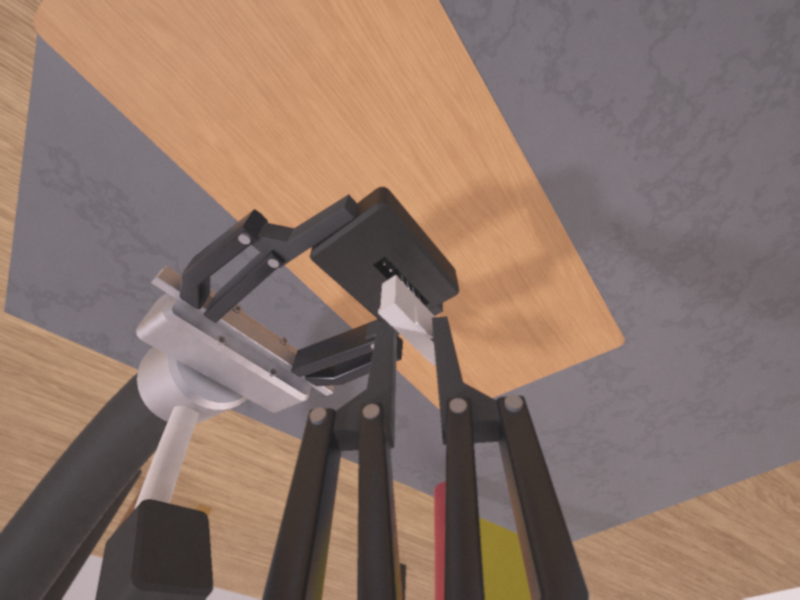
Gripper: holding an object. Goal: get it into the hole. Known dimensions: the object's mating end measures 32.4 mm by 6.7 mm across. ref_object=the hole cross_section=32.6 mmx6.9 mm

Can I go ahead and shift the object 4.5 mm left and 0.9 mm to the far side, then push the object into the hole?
Not yet. Swing the object's tail end 4 deg to the far side, pivoting on its leading end. Then make that move, and guide it straight in.
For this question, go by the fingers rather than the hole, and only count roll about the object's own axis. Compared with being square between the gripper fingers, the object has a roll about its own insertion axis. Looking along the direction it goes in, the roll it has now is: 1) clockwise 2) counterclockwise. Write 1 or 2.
2
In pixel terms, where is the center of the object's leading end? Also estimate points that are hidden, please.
[413, 305]
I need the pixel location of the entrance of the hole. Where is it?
[402, 284]
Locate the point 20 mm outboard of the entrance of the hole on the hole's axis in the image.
[403, 316]
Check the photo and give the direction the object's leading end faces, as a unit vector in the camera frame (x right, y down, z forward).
[0.00, -0.62, 0.79]
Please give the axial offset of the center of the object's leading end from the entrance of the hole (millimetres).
14.7
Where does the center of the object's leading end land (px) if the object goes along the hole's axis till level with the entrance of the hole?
[412, 282]
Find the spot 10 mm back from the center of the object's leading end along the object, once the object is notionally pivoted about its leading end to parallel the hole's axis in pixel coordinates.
[414, 322]
